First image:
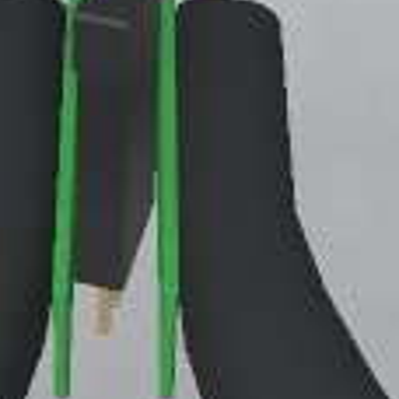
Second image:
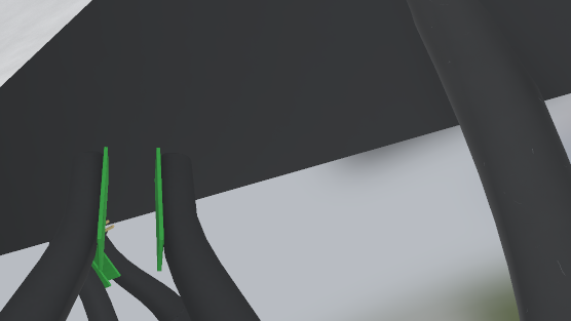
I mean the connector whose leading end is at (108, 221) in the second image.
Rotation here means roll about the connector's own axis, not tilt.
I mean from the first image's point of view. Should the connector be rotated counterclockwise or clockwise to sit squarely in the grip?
Counterclockwise

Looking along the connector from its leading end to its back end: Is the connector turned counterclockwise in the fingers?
Yes

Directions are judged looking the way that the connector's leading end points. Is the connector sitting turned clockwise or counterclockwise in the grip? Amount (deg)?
Clockwise, 14°
